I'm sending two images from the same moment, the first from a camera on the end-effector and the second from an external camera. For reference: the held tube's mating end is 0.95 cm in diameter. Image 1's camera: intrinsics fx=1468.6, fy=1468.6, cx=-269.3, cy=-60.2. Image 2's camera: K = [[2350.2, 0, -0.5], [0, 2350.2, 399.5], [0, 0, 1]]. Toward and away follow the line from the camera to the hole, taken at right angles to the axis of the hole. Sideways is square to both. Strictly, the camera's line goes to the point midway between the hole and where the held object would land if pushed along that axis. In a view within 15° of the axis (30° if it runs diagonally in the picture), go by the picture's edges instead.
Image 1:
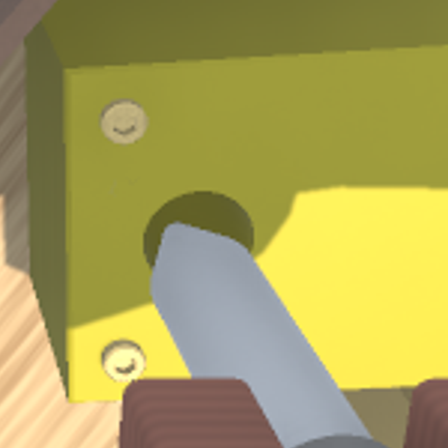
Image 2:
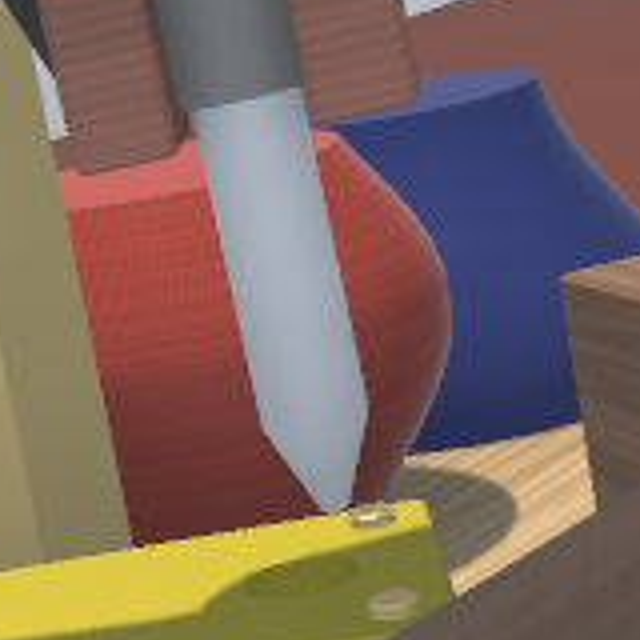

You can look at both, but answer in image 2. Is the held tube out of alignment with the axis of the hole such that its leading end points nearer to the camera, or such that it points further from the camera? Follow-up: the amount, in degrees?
0°
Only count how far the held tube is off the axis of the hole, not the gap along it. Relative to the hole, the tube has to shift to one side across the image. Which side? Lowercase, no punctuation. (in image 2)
left
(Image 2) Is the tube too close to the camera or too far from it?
Too close
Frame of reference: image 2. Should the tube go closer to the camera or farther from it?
Farther
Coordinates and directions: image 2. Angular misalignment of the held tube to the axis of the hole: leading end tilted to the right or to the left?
right
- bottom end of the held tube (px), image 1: [176, 234]
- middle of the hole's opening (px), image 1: [198, 240]
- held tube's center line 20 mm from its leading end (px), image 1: [246, 355]
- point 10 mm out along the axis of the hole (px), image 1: [227, 294]
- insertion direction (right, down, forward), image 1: [0.03, -0.31, 0.95]
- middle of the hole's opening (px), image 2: [301, 576]
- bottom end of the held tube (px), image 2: [335, 508]
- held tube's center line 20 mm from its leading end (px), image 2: [288, 294]
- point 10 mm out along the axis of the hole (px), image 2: [282, 474]
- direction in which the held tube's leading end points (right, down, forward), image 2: [0.24, 0.95, 0.21]
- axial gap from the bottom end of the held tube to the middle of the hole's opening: 0.7 cm
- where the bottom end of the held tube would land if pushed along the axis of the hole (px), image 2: [349, 586]
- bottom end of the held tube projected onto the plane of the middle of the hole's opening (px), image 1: [156, 196]
